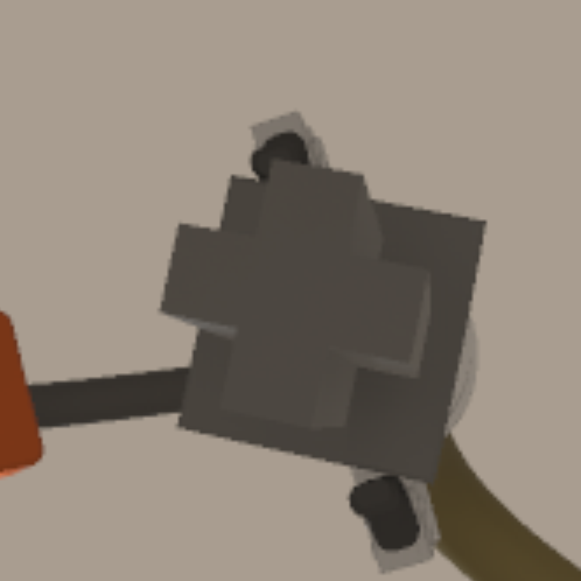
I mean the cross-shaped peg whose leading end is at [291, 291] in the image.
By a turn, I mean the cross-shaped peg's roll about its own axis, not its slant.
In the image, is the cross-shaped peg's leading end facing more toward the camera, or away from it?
Toward
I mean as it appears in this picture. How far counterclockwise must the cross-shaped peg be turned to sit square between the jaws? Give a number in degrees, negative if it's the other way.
+28
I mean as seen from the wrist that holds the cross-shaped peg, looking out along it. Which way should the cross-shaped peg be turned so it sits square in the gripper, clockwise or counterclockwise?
Clockwise
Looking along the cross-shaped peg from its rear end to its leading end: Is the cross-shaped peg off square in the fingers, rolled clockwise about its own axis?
No
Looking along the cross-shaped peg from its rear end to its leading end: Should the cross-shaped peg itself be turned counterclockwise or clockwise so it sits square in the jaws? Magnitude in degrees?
28° clockwise
